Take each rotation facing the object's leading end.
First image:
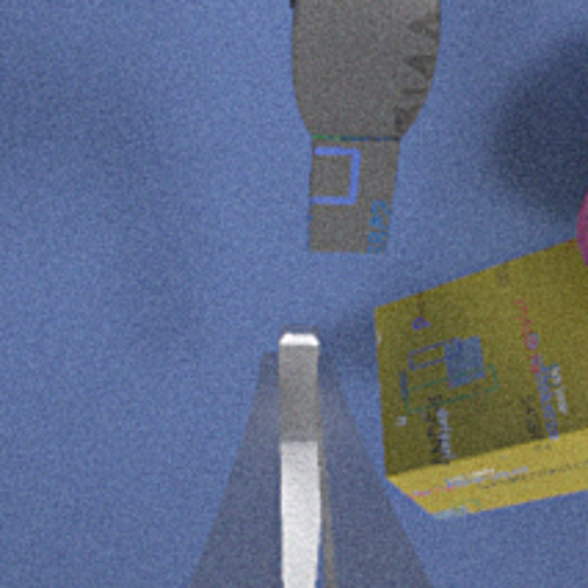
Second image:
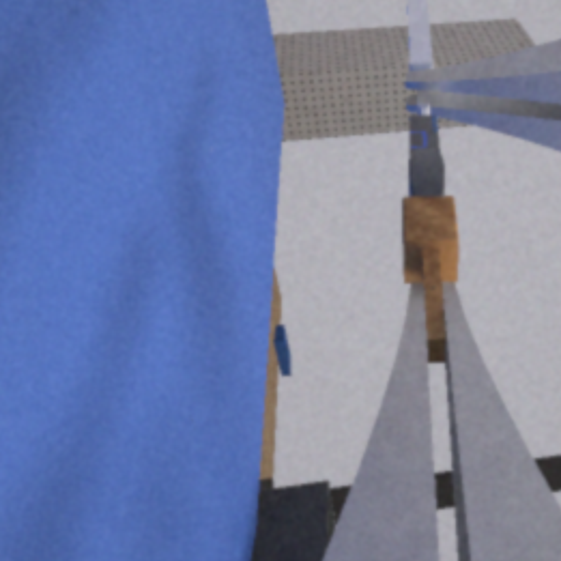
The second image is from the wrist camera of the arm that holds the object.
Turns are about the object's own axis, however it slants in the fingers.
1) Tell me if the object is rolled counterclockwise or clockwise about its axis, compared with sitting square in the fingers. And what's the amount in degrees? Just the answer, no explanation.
0 degrees
